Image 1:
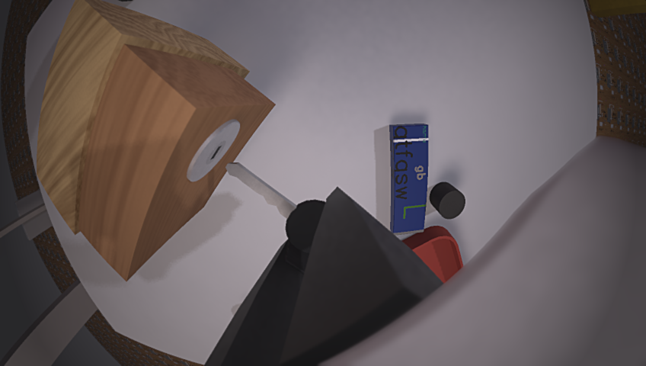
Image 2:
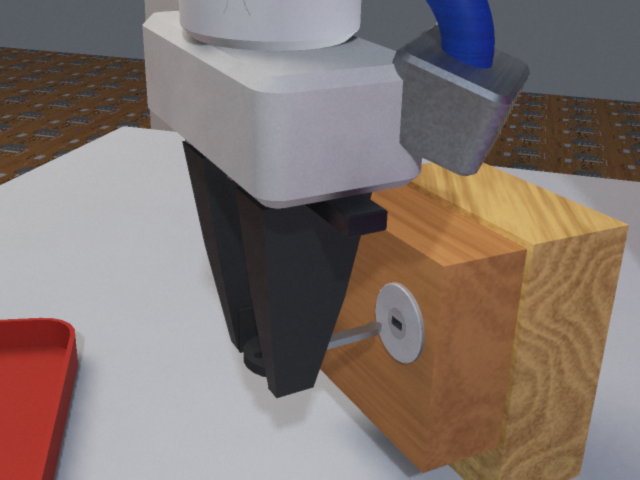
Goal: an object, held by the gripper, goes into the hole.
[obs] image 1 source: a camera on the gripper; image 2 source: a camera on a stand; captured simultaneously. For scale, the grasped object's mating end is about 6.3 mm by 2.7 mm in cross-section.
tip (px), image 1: [227, 164]
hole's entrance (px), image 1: [215, 152]
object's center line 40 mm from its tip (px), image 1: [307, 223]
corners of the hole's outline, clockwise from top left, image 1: [218, 146], [222, 145], [213, 158], [209, 160]
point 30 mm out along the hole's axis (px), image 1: [272, 199]
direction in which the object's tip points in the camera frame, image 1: [-0.79, -0.59, -0.15]
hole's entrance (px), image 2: [396, 323]
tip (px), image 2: [380, 326]
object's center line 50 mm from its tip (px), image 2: [260, 359]
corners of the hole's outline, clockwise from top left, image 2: [392, 315], [402, 323], [401, 331], [391, 323]
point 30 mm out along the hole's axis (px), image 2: [327, 340]
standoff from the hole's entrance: 0.0071 m
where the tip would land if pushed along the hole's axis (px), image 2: [396, 322]
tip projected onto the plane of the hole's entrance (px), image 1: [215, 153]
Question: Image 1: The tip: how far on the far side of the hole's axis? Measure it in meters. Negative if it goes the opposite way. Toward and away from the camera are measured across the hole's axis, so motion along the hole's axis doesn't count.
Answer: 0.0001
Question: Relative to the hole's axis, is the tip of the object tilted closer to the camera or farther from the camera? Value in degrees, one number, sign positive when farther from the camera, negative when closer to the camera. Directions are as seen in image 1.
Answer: 1
